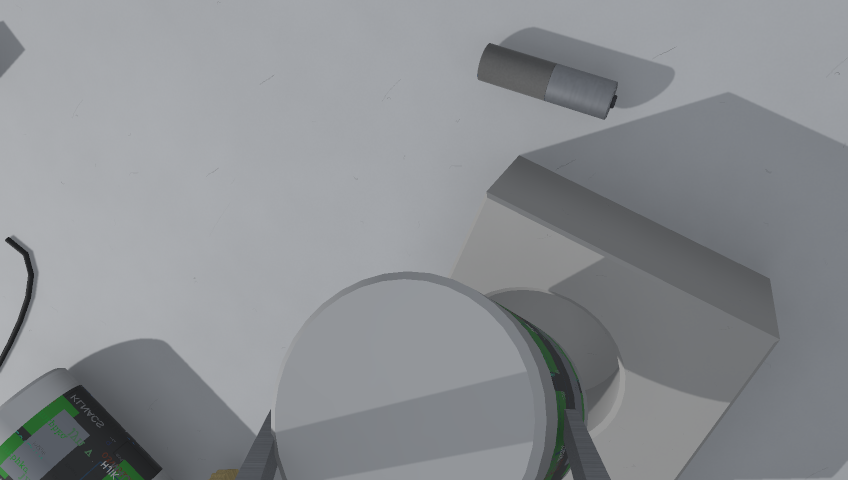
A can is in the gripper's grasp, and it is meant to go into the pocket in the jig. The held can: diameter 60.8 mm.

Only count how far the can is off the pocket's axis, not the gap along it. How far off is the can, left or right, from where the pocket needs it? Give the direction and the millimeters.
6.0 mm left

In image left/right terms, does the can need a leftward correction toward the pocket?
No

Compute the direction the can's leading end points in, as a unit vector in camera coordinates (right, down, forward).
[0.29, 0.20, 0.94]

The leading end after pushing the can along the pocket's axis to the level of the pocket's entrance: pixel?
[515, 364]

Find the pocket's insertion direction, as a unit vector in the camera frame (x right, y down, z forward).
[0.33, -0.34, 0.88]

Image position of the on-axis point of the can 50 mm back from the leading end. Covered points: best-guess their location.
[457, 411]

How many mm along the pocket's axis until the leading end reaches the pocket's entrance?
30.5 mm

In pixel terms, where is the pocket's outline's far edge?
[501, 435]

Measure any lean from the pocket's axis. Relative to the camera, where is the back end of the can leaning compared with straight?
Toward the camera

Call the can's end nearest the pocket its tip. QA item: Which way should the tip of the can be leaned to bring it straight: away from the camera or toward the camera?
The tip should be leaned 30.2° toward the camera.

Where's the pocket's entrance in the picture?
[530, 371]

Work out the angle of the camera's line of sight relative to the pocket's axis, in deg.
32.2°

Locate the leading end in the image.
[494, 409]
